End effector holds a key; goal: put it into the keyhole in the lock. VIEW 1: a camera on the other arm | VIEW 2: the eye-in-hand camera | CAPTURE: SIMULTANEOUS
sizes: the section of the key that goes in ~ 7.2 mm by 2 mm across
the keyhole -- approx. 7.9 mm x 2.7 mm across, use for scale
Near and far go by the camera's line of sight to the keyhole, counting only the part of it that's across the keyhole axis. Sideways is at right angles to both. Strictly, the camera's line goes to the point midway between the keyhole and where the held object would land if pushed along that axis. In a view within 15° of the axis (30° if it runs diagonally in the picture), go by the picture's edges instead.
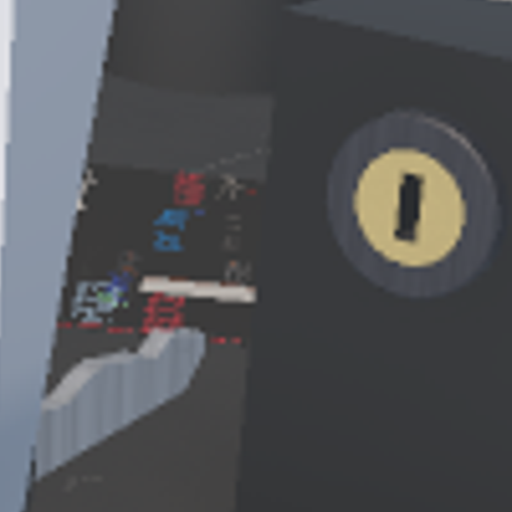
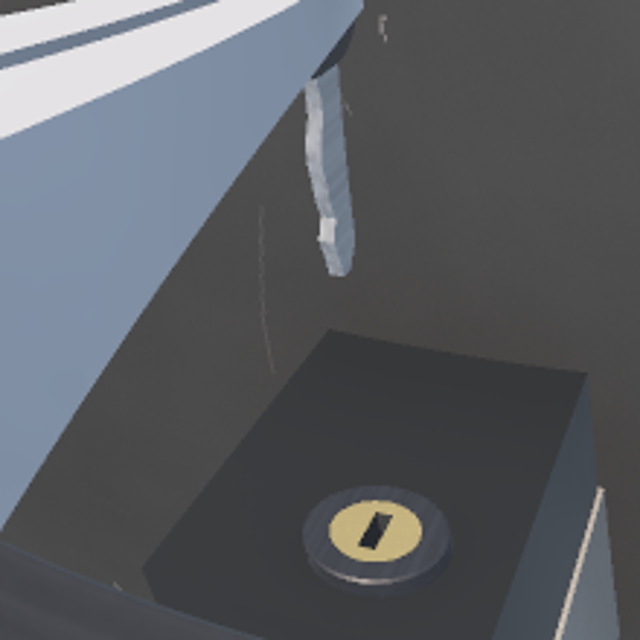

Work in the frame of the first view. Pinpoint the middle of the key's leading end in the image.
(194, 341)
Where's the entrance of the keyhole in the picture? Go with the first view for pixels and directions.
(409, 208)
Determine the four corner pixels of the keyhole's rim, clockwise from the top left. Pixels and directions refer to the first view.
(402, 171), (424, 177), (416, 244), (394, 238)
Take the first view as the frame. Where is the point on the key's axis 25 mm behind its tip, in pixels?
(38, 430)
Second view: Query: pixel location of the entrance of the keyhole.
(375, 530)
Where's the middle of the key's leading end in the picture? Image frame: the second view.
(340, 271)
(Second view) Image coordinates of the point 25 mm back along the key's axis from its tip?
(319, 88)
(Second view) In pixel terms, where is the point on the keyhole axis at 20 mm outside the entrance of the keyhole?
(351, 427)
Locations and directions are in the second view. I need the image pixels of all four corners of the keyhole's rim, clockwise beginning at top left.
(376, 511), (393, 515), (375, 550), (357, 545)
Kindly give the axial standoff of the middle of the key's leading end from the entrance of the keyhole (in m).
0.0439 m
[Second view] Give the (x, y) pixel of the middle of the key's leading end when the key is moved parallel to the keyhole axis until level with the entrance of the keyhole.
(387, 520)
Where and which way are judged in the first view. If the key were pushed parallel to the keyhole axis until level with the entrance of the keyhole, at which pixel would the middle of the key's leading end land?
(399, 229)
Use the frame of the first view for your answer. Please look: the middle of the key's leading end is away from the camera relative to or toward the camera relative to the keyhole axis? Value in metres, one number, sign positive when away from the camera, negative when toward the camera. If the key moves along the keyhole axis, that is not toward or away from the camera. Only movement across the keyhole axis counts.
+0.0024
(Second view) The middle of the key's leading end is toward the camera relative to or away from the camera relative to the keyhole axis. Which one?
away
